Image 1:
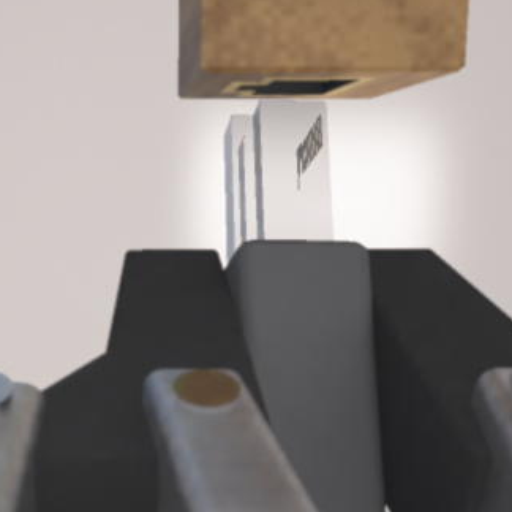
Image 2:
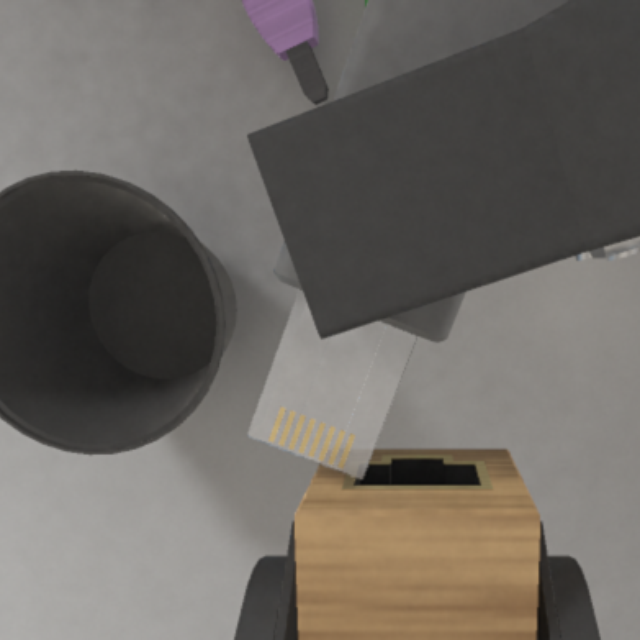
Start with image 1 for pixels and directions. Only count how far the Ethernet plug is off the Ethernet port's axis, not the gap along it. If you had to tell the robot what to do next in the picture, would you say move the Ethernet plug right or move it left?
I'd say move it right.

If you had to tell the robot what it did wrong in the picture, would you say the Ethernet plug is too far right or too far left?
I'd say it's too far left.

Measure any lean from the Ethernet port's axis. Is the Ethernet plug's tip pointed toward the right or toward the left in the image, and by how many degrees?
Toward the left, 4°

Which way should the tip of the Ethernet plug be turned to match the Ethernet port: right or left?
Right

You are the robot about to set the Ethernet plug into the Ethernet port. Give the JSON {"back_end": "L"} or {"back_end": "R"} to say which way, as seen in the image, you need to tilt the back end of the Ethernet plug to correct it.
{"back_end": "L"}

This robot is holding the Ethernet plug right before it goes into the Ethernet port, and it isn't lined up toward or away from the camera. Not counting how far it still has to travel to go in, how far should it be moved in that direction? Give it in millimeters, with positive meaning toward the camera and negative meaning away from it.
+10.5 mm

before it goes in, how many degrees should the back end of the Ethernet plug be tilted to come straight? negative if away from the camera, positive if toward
-21°
